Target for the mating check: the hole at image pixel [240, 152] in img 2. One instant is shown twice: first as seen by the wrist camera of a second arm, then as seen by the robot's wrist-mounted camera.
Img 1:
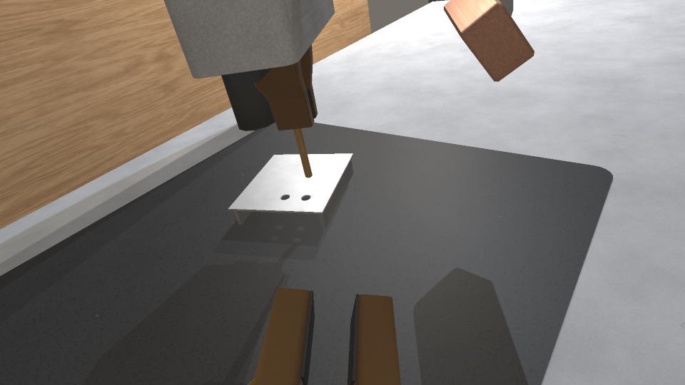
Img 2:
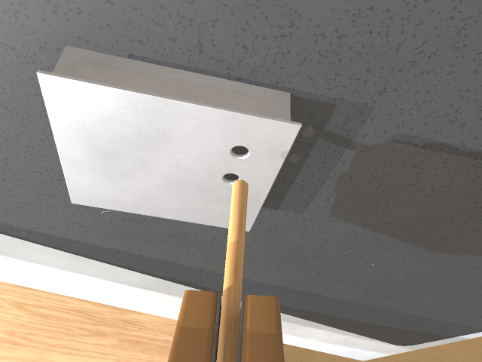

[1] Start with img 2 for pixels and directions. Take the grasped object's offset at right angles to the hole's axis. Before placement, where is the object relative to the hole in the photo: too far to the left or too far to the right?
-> It's too far to the right.
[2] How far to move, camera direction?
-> 7.1 mm away from the camera.
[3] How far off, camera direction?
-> 7.1 mm too close to the camera.
